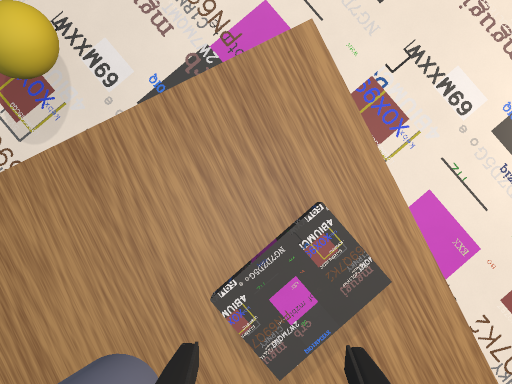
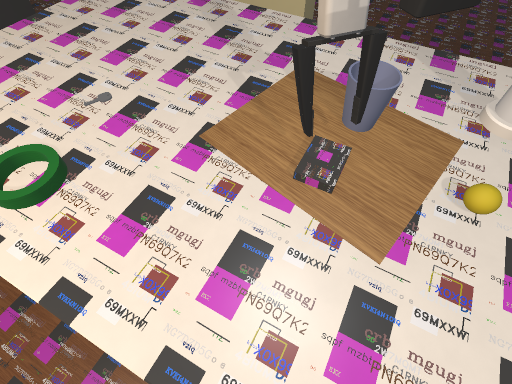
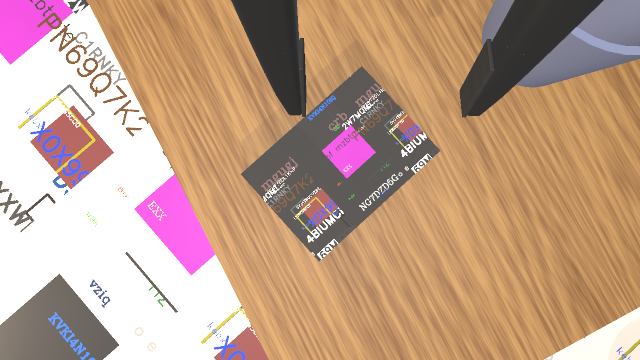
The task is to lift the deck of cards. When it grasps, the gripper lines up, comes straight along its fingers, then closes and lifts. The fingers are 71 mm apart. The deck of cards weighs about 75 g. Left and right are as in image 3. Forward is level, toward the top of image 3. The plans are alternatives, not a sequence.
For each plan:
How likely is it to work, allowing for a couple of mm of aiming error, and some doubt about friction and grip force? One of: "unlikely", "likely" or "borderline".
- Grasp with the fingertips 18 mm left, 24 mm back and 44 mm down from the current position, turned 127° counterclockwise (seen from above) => likely
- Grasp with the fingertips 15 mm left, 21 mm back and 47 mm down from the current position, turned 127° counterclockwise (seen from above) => likely
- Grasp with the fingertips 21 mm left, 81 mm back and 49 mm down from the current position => unlikely
